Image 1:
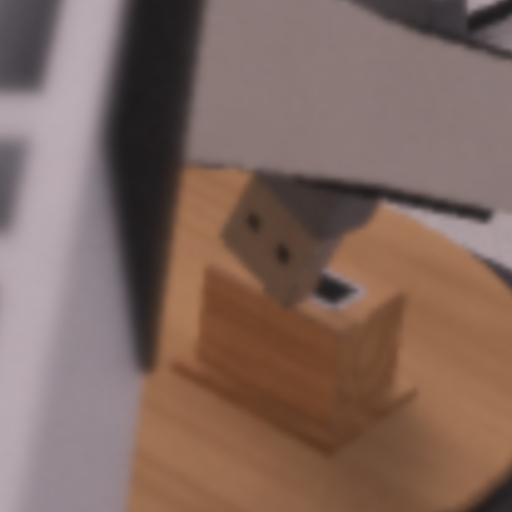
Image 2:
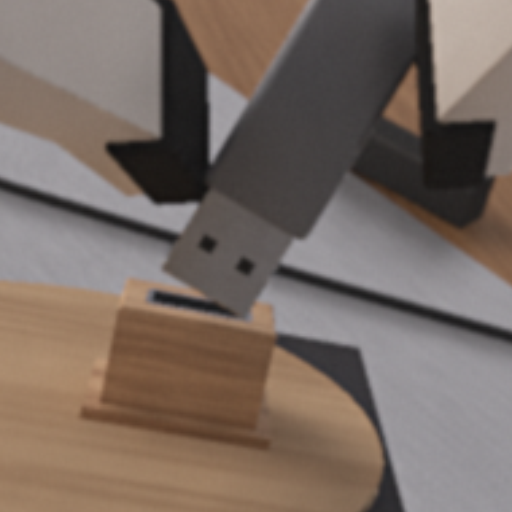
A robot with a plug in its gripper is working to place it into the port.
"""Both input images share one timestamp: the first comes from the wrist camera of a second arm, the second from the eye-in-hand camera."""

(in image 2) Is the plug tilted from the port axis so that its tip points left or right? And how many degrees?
Left, 19°

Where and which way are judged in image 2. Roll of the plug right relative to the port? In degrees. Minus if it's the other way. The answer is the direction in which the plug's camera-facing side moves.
-6

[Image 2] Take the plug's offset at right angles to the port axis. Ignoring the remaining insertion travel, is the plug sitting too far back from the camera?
No.

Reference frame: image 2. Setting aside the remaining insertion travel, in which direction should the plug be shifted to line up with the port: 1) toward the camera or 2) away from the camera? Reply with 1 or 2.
2

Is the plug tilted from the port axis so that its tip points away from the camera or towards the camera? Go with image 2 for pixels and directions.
Towards

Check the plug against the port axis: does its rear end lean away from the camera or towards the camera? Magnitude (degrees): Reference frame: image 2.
Away, 5°
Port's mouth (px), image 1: (305, 277)
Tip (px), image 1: (262, 269)
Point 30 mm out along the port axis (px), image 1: (331, 47)
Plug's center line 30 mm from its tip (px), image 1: (368, 72)
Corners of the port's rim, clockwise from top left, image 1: (251, 264), (278, 249), (359, 290), (334, 306)
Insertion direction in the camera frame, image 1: [-0.13, 0.93, 0.35]
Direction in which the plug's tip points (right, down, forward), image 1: [-0.43, 0.80, 0.43]
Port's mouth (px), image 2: (199, 305)
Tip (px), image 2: (204, 291)
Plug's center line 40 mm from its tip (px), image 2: (373, 11)
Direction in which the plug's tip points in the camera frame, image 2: [-0.52, 0.85, 0.06]
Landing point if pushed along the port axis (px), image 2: (196, 326)
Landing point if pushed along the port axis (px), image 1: (259, 304)

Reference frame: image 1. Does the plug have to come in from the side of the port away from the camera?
No

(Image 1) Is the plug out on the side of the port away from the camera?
No

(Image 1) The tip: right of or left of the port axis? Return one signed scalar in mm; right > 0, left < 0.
-5
